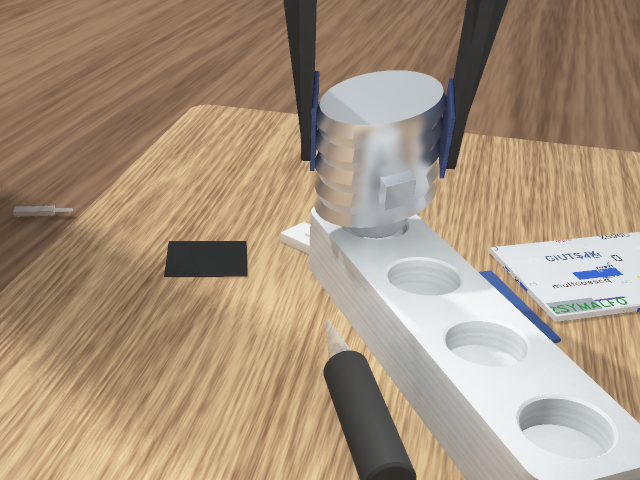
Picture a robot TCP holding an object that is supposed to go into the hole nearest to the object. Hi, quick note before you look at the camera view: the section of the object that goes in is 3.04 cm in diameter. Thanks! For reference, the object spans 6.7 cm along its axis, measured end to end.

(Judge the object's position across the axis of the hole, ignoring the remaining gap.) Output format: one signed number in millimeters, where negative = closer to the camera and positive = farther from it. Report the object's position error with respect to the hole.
-2.2

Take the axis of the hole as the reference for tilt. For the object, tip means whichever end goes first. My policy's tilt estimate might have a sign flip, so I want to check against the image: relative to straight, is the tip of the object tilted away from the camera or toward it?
The tip is tilted away from the camera.

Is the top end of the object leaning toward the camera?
Yes
